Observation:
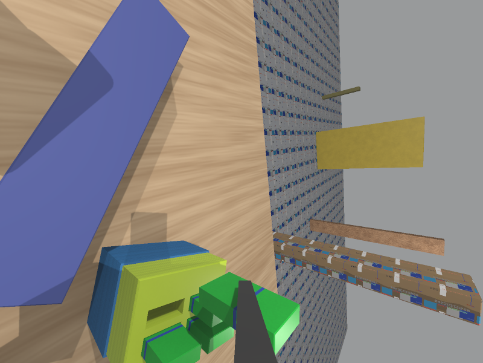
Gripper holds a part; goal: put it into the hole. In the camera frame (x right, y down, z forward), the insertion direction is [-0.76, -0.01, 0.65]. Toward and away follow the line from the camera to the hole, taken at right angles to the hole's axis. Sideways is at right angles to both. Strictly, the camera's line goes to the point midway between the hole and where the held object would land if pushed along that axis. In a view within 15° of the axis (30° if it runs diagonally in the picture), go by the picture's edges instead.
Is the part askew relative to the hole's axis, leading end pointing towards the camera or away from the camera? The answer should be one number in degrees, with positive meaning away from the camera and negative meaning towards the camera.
0
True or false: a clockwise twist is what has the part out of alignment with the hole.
False
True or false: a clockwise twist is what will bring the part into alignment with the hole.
True
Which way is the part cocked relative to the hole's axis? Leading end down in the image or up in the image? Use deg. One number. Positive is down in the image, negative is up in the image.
0
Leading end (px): (214, 286)
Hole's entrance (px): (166, 312)
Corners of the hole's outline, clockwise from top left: (148, 310), (184, 298), (182, 314), (145, 329)
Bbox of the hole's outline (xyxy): [145, 298, 184, 329]
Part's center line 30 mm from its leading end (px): (270, 318)
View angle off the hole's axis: 43°
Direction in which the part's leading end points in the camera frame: [-0.76, -0.01, 0.65]
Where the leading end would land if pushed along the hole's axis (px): (187, 270)
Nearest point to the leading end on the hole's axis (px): (193, 337)
